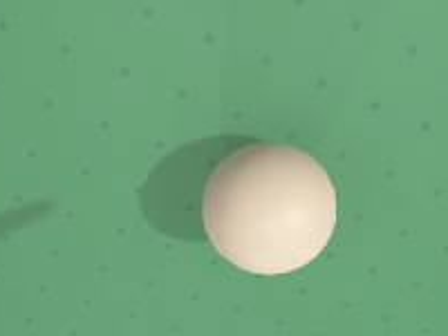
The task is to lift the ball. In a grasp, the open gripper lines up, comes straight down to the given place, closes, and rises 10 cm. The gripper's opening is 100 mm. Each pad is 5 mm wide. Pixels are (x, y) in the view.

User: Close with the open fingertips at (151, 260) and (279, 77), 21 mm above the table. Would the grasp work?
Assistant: No
